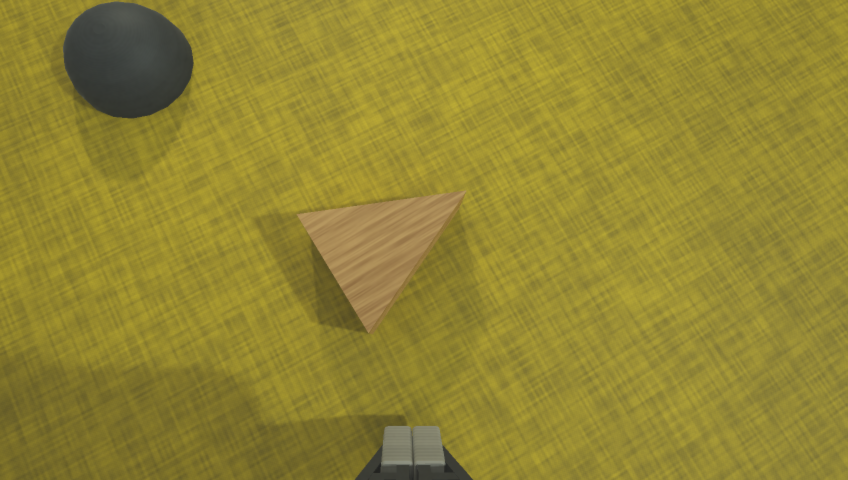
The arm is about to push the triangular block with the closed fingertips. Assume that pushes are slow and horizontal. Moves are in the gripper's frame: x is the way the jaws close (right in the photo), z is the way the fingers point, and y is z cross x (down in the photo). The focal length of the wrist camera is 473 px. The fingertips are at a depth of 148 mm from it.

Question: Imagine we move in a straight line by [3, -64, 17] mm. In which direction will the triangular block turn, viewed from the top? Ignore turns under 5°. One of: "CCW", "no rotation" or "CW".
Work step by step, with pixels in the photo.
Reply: The push goes from [411, 447] to [421, 241].
In the photo, it goes mostly up.
The center of mass is at [379, 250].
The push's line passes right of the center of mass.
Pushing up, right of the center of mass, turns it counterclockwise.
Answer: CCW
